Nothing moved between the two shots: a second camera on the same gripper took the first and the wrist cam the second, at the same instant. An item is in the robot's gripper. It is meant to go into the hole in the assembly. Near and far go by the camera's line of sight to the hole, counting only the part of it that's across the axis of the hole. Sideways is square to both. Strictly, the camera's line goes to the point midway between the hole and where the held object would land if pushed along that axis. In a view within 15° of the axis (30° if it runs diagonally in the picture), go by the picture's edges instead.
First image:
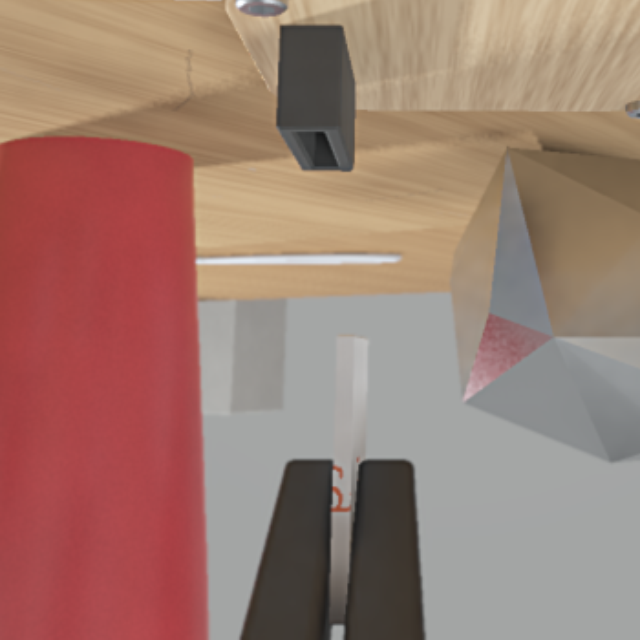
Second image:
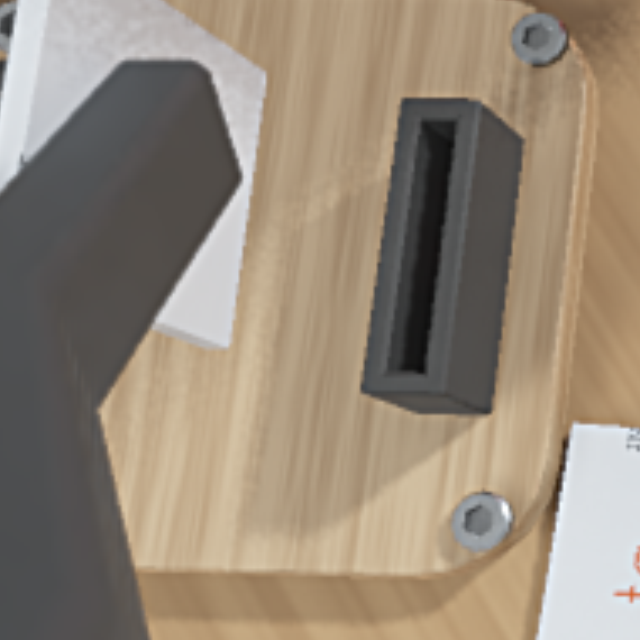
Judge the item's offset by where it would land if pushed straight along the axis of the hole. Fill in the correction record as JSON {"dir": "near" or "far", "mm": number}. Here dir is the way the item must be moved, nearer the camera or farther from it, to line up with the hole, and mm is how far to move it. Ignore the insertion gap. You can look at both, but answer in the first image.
{"dir": "far", "mm": 3.5}

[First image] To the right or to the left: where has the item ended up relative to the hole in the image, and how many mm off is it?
To the right, 5.3 mm

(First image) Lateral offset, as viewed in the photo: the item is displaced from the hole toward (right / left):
Right

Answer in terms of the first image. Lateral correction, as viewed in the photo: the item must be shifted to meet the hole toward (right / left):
Left
